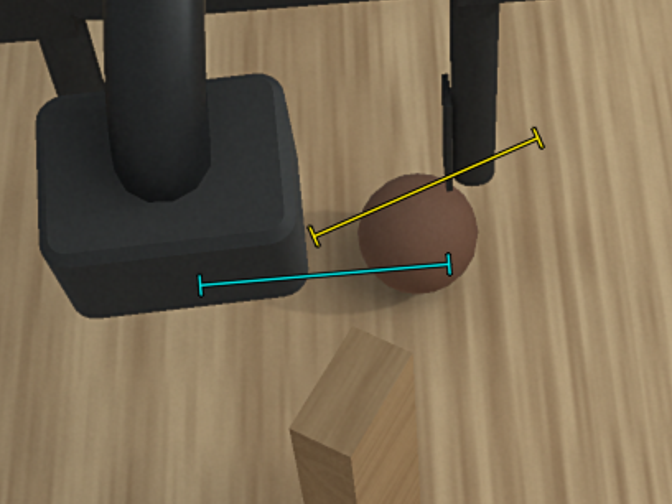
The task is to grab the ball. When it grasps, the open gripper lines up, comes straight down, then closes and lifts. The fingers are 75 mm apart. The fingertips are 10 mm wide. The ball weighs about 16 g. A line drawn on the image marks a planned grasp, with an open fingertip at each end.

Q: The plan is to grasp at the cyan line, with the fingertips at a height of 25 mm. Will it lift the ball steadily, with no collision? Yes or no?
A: No
